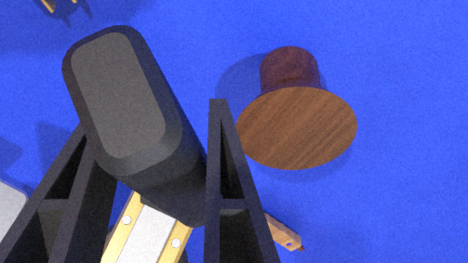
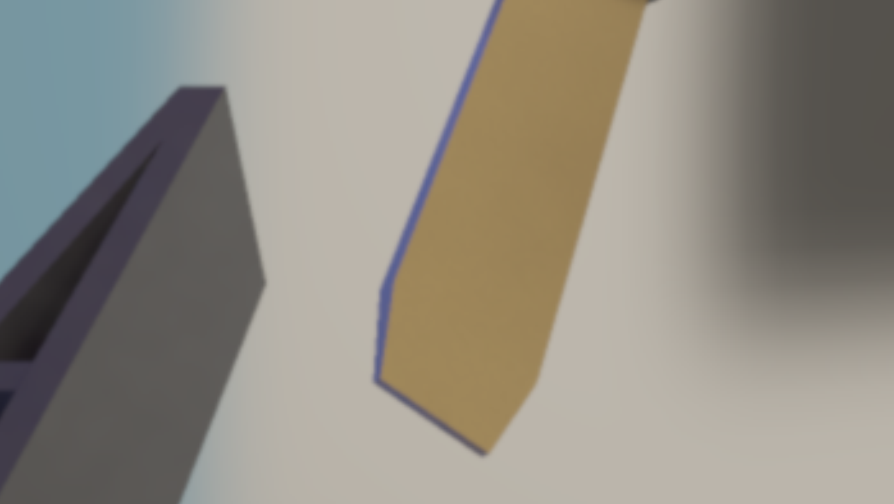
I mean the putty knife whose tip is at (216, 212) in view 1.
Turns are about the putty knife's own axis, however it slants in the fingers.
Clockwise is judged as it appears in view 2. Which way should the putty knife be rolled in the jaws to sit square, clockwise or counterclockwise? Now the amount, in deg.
Counterclockwise, 25°
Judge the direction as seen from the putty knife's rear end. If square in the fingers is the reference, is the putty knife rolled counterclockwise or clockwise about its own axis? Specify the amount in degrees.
Counterclockwise, 25°
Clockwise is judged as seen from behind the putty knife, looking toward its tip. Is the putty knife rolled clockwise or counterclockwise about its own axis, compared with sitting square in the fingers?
Counterclockwise
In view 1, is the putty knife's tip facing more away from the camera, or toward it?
Away
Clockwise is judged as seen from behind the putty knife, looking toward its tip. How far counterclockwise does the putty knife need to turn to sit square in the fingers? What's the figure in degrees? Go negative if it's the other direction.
-25
